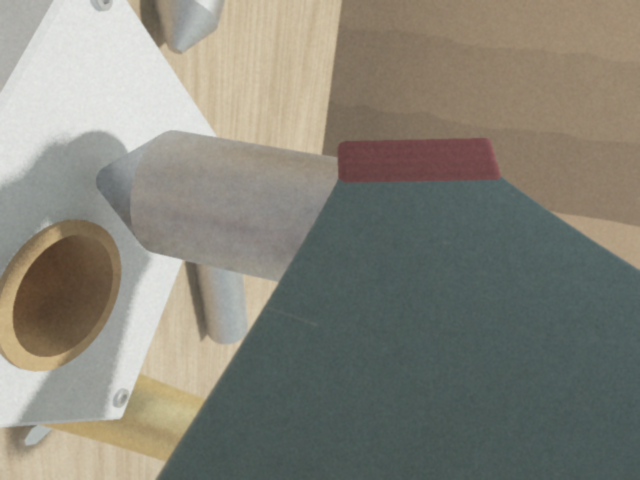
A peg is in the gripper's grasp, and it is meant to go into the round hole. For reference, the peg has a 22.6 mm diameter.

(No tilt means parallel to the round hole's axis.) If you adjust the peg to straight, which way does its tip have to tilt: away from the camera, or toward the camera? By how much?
Away from the camera, 2 degrees
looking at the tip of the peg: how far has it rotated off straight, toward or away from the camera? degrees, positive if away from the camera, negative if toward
-2°
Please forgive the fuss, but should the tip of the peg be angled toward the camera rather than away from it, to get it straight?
No
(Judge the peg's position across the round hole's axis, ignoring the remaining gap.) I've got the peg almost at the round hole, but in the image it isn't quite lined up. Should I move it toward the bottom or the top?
bottom
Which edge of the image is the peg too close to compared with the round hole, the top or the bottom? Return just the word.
top
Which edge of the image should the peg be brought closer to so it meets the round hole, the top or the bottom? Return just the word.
bottom
